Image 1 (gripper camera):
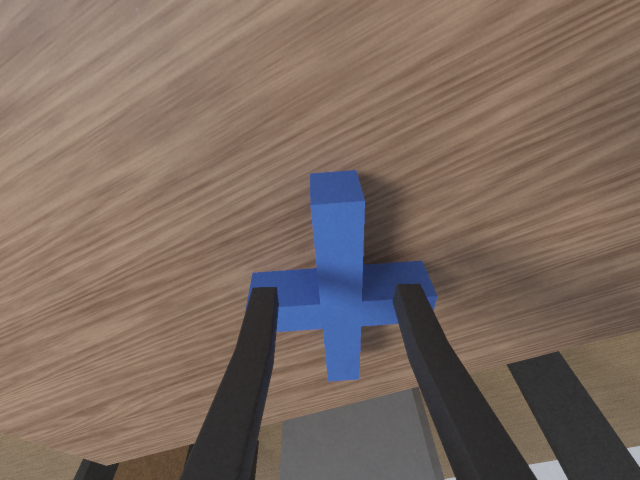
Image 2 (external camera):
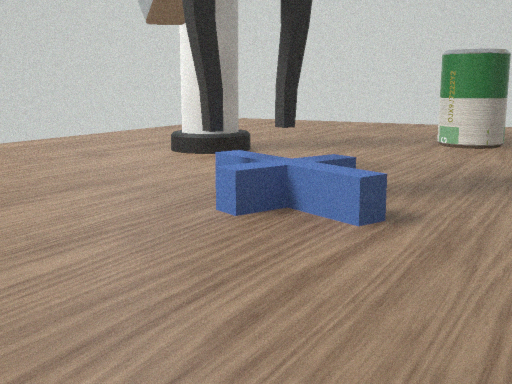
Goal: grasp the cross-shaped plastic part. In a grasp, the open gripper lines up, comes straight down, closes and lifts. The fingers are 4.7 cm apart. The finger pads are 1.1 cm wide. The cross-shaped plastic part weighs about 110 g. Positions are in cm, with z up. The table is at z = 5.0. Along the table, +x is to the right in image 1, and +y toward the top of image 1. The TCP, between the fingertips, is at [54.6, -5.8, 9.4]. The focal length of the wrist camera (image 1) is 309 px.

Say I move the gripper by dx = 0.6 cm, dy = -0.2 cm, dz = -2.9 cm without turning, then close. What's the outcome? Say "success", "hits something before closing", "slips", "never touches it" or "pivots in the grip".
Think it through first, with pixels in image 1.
Open fingertips: [295, 252] and [392, 250]
Their height above the table: 1.5 cm
Way in: clear.
The fingers overlap it by 1.1 cm from their tips.
Width at the pads: 2.0 cm
Once gripped, the pads press on it head-on.
Weight: about 110 g
Center of mass: [339, 296], 3.6 cm horizontally from the middle of where it's gripped
The pads can hold that.
Answer: success
